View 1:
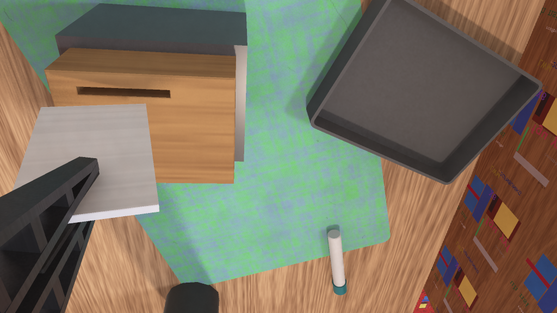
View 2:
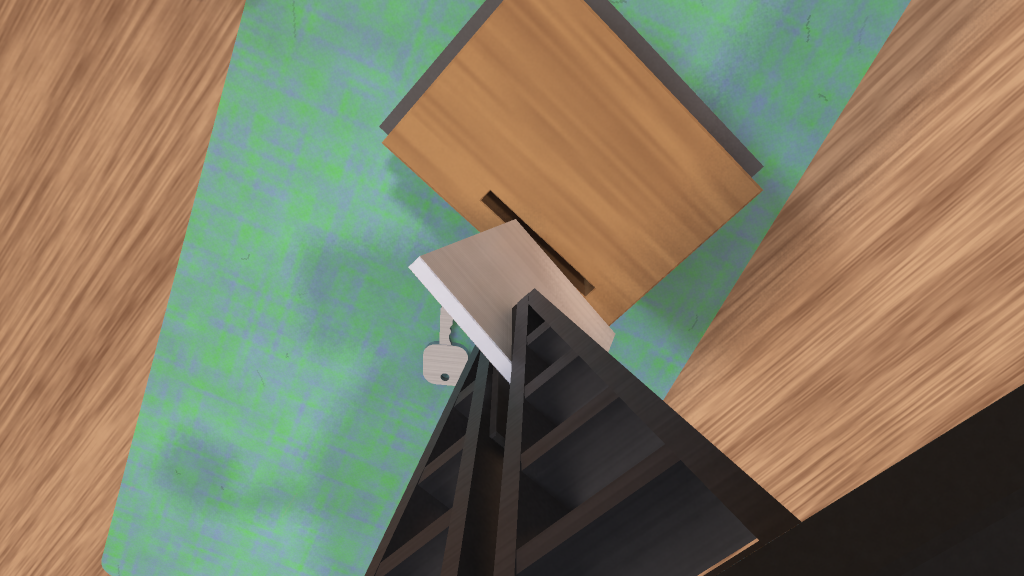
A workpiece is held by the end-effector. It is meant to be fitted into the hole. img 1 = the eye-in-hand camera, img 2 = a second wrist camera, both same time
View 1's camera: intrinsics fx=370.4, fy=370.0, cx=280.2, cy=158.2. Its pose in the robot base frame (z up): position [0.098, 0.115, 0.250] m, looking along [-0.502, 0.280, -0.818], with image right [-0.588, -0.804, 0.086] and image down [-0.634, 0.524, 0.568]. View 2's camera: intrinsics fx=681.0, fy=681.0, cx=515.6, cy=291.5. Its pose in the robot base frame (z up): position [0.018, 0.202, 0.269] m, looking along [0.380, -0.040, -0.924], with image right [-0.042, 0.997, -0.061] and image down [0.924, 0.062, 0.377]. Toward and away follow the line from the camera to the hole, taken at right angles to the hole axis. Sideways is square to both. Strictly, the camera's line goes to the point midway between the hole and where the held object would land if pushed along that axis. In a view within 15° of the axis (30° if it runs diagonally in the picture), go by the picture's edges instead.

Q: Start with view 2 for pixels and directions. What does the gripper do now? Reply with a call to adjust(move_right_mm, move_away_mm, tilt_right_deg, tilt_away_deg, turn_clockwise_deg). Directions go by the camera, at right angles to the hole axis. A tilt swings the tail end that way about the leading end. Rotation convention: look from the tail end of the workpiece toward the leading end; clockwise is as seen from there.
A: adjust(-6.2, -4.3, 10, 10, -3)
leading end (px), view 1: (96, 108)
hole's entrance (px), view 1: (124, 92)
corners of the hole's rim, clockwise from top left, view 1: (75, 86), (169, 90), (170, 98), (77, 94)
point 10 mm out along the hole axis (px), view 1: (117, 102)
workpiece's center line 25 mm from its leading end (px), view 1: (93, 140)
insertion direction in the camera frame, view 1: [-0.09, -0.57, 0.82]
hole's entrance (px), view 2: (539, 245)
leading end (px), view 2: (561, 279)
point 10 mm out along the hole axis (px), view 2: (537, 257)
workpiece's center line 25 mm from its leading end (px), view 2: (541, 300)
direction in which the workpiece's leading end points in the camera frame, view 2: [0.24, -0.19, 0.95]
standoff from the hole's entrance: 1.36 cm
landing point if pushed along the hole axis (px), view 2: (561, 261)
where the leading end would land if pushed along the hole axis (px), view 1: (106, 93)
